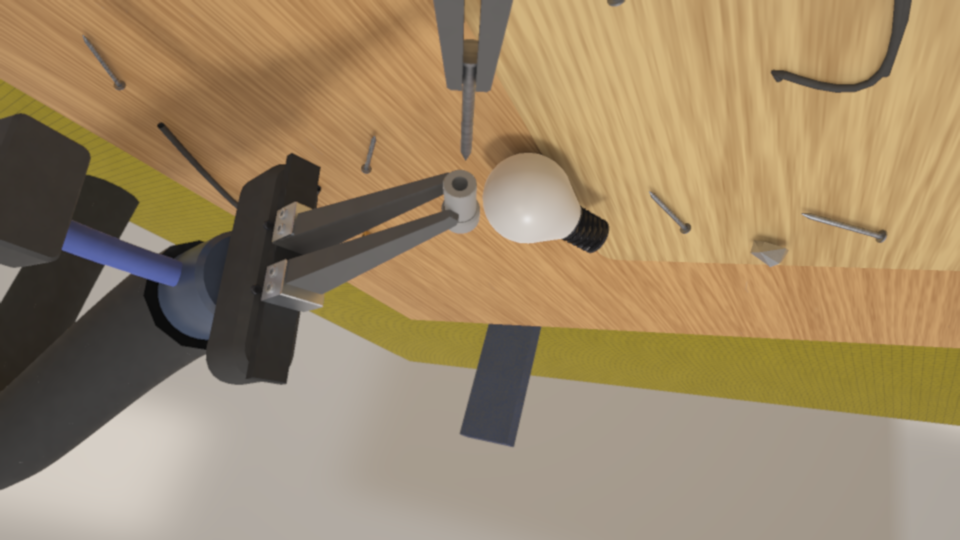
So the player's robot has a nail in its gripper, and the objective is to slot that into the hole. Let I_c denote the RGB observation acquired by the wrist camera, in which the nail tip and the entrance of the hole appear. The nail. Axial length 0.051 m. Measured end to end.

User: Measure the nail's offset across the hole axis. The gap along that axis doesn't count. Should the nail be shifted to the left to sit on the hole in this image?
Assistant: Yes
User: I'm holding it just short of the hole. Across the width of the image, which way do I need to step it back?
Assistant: To the left.
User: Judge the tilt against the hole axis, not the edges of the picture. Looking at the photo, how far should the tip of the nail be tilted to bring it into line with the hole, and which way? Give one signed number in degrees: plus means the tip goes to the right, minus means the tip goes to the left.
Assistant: 2°
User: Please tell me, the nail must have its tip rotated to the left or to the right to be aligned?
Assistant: To the right.
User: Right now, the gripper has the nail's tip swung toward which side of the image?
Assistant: Left
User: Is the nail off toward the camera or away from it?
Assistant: away
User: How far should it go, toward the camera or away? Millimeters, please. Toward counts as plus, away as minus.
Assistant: +3.3 mm
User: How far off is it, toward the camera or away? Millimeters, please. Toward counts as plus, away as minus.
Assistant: -3.3 mm
